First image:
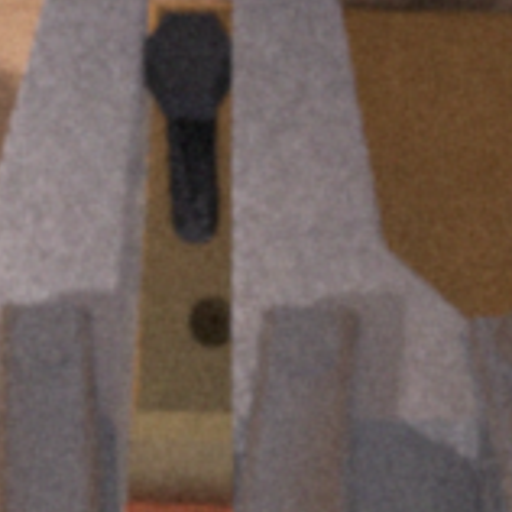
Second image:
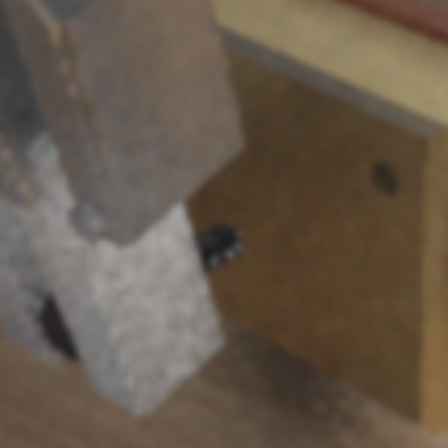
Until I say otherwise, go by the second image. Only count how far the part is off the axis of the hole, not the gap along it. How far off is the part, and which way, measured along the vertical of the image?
2.1 mm toward the top
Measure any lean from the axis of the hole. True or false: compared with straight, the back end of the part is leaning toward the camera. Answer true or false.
true
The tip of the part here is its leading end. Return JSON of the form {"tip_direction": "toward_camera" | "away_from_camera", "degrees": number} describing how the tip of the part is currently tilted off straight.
{"tip_direction": "away_from_camera", "degrees": 2}
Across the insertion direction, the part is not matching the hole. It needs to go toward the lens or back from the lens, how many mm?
Back from the lens, 4.7 mm.
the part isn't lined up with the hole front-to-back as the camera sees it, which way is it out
forward, toward the camera
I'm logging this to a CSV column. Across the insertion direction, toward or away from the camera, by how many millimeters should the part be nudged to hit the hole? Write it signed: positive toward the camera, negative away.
-4.7
